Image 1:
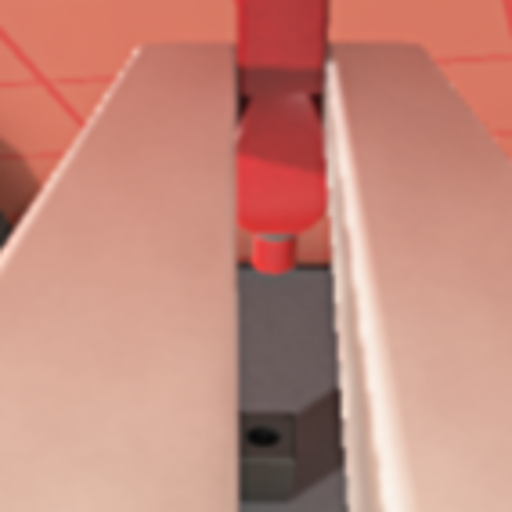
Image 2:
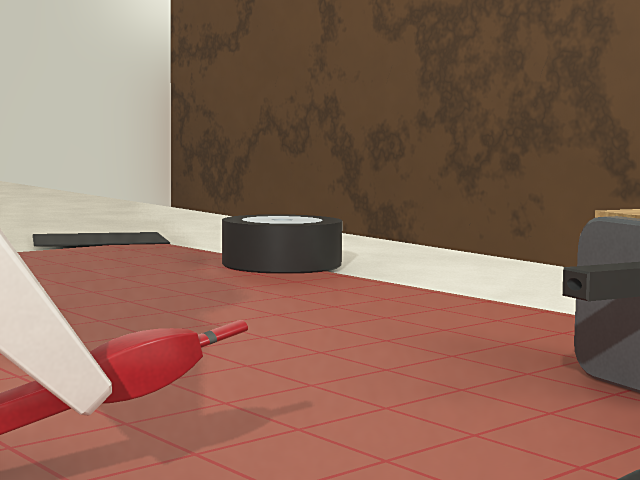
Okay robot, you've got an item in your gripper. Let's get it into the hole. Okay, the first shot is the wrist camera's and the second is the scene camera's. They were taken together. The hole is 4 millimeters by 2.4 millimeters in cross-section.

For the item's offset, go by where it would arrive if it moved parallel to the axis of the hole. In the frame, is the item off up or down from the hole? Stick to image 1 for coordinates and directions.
up

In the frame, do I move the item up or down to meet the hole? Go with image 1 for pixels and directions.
down

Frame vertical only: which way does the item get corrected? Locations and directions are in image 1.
Toward the bottom

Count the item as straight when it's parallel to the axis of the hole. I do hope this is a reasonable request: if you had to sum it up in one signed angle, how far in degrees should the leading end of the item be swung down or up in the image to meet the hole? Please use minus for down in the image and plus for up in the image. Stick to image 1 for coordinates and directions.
+14°

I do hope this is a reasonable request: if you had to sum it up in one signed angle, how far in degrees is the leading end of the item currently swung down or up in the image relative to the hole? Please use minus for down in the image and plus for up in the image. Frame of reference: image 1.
-14°
